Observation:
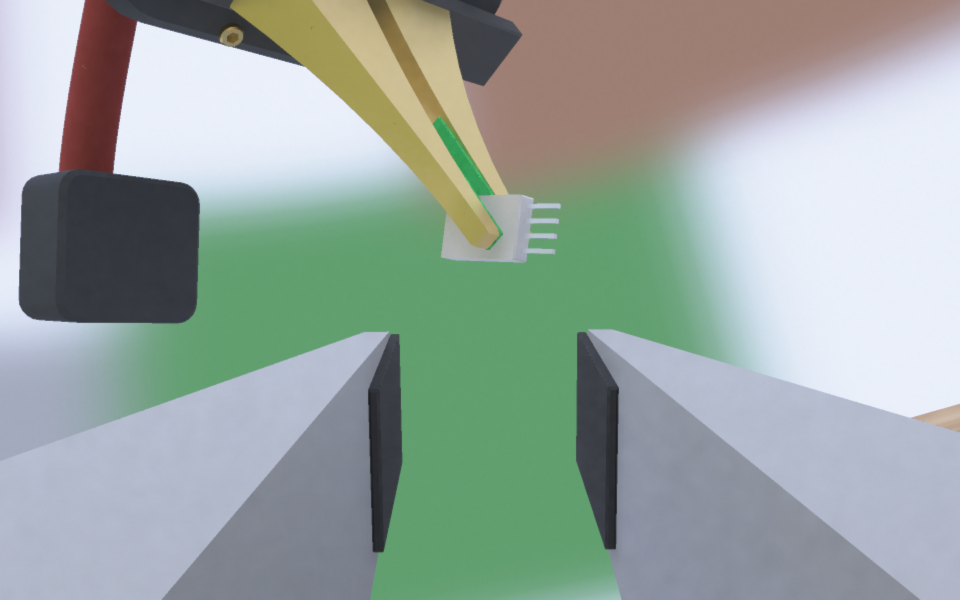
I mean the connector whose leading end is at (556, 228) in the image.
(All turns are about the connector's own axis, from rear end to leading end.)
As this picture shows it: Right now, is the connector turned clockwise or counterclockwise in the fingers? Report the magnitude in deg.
5 deg clockwise
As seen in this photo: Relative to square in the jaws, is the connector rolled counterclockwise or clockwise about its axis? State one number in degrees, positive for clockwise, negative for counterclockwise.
5
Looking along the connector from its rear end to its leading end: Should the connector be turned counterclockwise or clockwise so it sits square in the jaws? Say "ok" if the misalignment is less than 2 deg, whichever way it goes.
clockwise
